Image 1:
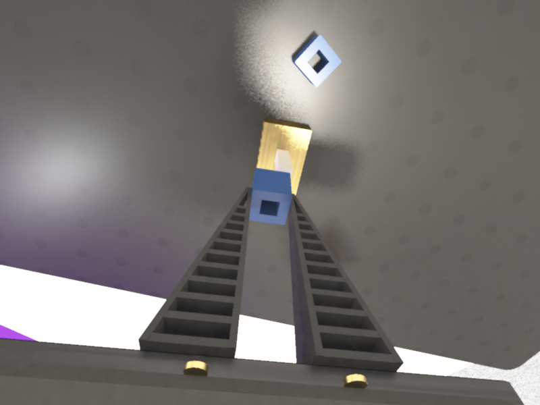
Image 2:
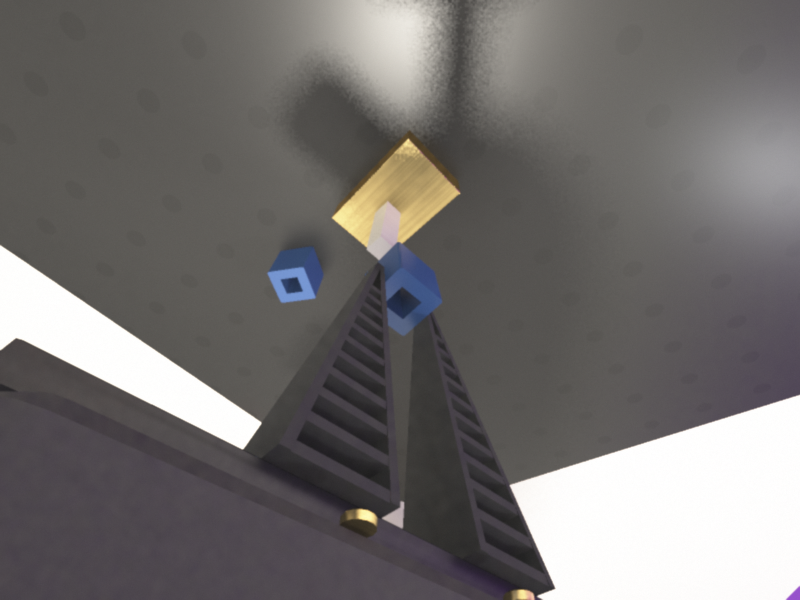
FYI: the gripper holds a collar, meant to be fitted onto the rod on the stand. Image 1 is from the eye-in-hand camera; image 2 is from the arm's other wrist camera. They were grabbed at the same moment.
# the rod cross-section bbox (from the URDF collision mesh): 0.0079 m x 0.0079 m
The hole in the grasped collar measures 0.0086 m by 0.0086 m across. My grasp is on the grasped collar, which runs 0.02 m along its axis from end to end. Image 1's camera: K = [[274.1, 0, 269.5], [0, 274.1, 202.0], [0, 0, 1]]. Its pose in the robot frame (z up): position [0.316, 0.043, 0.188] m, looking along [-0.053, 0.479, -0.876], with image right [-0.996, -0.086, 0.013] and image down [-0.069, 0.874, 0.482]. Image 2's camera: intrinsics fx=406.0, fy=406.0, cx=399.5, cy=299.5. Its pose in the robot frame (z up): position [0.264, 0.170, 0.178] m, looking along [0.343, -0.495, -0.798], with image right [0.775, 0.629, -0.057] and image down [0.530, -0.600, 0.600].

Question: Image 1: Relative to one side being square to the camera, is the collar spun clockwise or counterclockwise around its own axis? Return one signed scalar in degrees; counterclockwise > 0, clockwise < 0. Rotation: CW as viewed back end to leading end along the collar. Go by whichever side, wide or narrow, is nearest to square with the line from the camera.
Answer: -8

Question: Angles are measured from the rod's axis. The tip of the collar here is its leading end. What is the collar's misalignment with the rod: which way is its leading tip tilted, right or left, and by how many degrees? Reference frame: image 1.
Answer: Right, 2 degrees

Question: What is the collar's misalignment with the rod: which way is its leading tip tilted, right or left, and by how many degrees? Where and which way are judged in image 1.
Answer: Right, 2 degrees

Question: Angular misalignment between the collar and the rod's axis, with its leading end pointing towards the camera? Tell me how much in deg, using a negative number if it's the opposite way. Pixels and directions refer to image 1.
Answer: +8

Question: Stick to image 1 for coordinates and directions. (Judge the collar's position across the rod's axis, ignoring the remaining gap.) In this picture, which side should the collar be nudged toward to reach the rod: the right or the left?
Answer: It should be nudged toward the right.
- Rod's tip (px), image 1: (284, 174)
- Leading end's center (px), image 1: (270, 184)
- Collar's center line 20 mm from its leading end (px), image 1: (269, 208)
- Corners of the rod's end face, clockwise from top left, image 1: (279, 166), (292, 169), (289, 181), (276, 179)
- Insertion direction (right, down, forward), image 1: [-0.01, -0.48, 0.88]
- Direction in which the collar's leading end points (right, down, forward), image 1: [0.02, -0.60, 0.80]
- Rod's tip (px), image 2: (381, 249)
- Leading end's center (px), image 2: (399, 274)
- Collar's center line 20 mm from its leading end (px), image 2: (402, 303)
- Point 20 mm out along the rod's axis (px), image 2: (375, 279)
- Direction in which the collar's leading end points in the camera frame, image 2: [-0.05, -0.52, 0.86]
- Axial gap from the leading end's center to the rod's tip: 11 mm
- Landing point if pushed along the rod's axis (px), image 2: (401, 258)
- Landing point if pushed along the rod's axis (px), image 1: (269, 176)

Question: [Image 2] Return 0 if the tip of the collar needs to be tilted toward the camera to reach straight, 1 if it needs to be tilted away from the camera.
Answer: 0
